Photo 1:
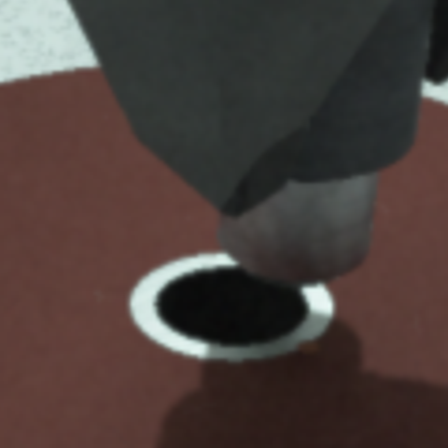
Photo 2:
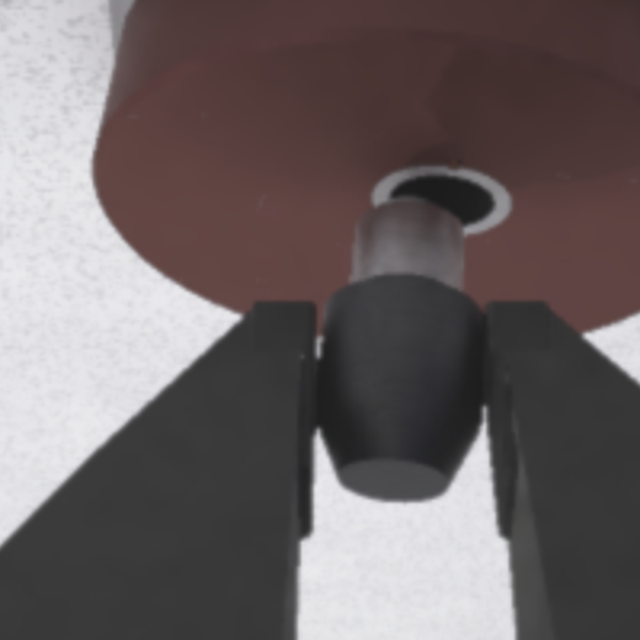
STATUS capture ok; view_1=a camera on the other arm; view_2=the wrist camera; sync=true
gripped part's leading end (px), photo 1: (291, 258)
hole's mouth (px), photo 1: (231, 305)
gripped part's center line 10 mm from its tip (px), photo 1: (301, 161)
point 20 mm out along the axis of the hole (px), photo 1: (237, 104)
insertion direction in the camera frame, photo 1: [-0.04, 0.85, 0.52]
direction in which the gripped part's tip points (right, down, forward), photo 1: [-0.09, 0.83, 0.55]
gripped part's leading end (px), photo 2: (410, 218)
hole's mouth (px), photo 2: (441, 202)
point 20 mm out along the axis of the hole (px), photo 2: (433, 345)
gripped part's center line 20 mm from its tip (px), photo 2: (401, 363)
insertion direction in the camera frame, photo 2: [0.09, -0.83, 0.54]
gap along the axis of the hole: 5 mm
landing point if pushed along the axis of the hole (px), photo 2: (413, 186)
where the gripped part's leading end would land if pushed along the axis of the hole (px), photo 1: (289, 303)

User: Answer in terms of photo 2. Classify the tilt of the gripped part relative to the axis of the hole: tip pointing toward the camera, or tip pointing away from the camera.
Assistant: away

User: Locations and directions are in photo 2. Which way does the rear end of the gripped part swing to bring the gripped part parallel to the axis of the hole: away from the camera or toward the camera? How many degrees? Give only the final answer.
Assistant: 4° away

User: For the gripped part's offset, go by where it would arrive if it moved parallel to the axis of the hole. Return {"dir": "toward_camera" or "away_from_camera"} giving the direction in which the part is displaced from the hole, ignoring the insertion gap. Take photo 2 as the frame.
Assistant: {"dir": "toward_camera"}

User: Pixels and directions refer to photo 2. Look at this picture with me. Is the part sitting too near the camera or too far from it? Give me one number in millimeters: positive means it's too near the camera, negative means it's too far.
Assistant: +4 mm

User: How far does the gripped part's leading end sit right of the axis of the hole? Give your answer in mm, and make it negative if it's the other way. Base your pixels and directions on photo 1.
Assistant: 5

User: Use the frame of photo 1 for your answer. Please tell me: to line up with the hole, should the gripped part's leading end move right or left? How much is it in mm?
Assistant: 5 mm left
